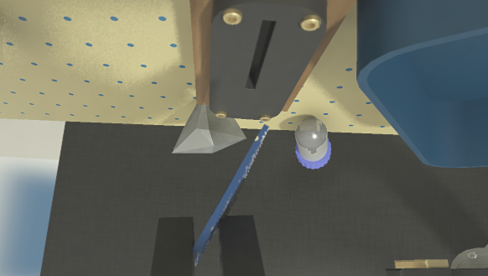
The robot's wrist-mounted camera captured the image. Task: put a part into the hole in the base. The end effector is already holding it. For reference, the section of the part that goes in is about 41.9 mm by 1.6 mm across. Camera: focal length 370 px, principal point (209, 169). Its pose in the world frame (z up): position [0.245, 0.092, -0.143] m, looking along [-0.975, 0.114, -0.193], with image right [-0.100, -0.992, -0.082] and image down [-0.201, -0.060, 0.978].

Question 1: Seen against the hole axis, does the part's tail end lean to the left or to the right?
Left

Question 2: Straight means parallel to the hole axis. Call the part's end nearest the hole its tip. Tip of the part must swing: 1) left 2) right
1

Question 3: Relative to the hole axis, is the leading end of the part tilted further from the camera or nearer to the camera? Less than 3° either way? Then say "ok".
Further

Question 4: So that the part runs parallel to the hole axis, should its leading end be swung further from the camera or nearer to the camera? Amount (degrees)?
Nearer, 11°

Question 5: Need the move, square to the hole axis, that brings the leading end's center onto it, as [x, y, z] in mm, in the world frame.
[1.9, 0.4, 0.0]

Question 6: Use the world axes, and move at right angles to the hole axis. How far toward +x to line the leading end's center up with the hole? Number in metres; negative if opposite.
0.0019

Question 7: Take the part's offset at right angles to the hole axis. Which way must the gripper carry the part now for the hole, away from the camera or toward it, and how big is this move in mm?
Toward the camera, 1.9 mm.

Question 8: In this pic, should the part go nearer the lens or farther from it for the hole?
Nearer
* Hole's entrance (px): (258, 61)
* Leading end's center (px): (253, 154)
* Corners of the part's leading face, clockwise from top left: (264, 123), (269, 126), (246, 176), (242, 174)
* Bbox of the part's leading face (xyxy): [242, 123, 269, 176]
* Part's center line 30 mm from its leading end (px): (205, 240)
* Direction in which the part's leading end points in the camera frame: [0.49, -0.82, 0.30]
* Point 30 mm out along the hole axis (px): (252, 153)
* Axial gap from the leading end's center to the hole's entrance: 0.0300 m
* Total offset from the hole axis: 0.0019 m
